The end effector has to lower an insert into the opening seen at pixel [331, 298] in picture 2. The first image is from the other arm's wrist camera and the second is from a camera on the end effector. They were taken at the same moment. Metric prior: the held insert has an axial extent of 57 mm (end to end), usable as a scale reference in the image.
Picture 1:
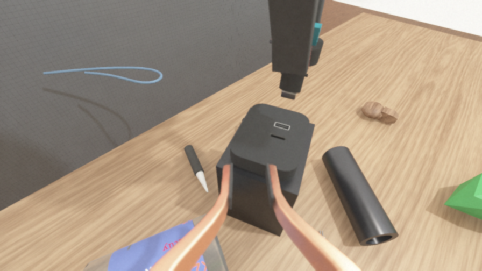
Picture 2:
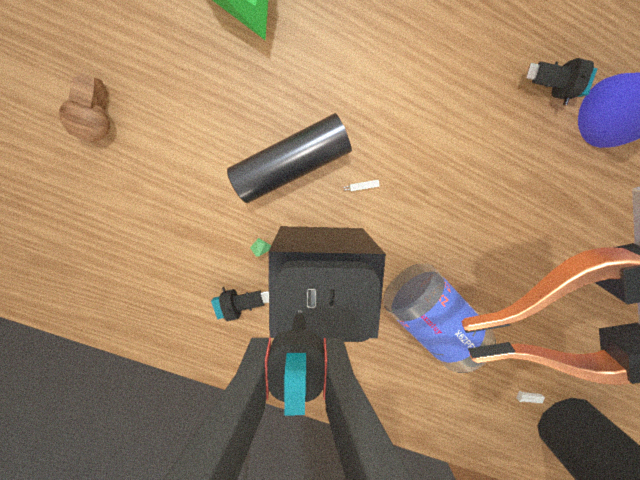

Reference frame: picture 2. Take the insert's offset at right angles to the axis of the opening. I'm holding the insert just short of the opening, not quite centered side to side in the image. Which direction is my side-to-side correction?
Rightward.
